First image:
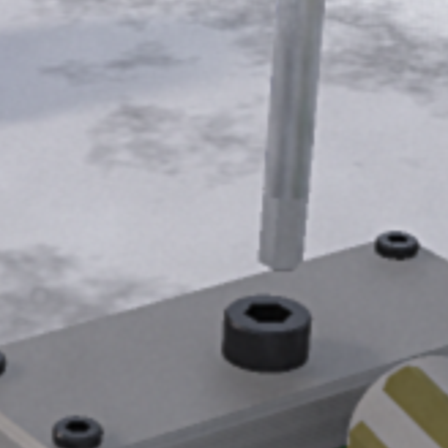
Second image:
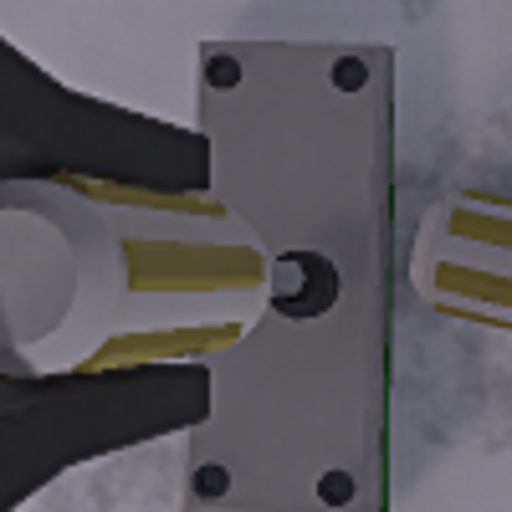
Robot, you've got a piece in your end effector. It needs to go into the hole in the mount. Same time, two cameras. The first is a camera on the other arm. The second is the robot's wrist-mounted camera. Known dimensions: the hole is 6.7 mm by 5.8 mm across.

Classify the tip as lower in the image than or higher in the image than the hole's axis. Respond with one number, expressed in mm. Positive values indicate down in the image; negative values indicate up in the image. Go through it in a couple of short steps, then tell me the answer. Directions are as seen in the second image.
Tip at (288, 277), hole at (297, 284)
Gap along the axis ≈ 7.0 mm
Pushed straight in, it lands at (299, 277)
Its miss has a component of 6.8 px up in the image
Scale that way ≈ 6.09 px/mm
Offset = 6.8 / 6.09 = 1.1 mm
Final answer: -1.1
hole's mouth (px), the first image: (268, 312)
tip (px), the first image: (280, 262)
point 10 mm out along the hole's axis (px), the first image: (273, 242)
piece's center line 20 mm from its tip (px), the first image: (291, 116)
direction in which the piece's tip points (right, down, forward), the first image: [-0.02, 0.86, 0.52]
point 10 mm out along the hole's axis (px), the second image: (281, 284)
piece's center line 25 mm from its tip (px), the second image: (242, 277)
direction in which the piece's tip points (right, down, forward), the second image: [0.13, 0.00, 0.99]
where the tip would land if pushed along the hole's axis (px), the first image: (276, 311)
